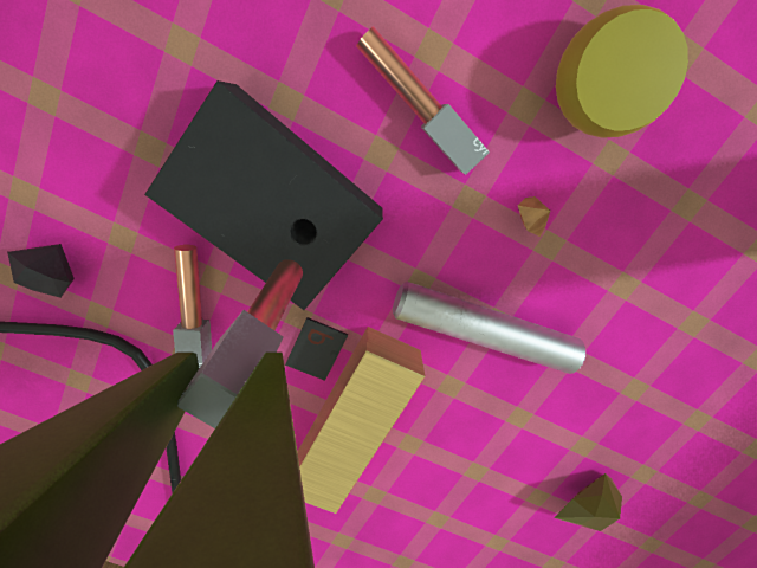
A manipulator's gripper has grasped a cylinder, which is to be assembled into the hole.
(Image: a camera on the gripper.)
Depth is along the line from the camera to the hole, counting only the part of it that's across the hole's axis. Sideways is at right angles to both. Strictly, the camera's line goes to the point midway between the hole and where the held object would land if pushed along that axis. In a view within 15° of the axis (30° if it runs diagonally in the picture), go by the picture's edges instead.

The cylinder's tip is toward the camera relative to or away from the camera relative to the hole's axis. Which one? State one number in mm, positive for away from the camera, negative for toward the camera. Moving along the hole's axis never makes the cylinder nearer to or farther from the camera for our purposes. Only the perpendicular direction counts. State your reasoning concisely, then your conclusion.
Tip at [289, 271], hole at [303, 232]
Gap along the axis ≈ 29.2 mm
Pushed straight in, it lands at [302, 248]
Its miss has a component of 14.5 px away from the camera
Scale that way ≈ 2.17 px/mm
Offset = 14.5 / 2.17 = 6.7 mm
So: 6.7
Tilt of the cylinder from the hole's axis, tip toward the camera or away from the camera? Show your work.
Tip at [289, 271]
50 mm back along its center line: [241, 355]
If it were straight, that would be at [252, 336]
The difference has a component of 22.6 px away from the camera
At about 3.19 px/mm, that's 22.6 / 3.19 = 7.1 mm
Its back end leans asin(7.1 / 50) = 8° that way, so its tip points toward the camera
So: toward
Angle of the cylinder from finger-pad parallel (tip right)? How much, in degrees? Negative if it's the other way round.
4
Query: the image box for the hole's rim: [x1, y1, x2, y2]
[290, 219, 316, 244]
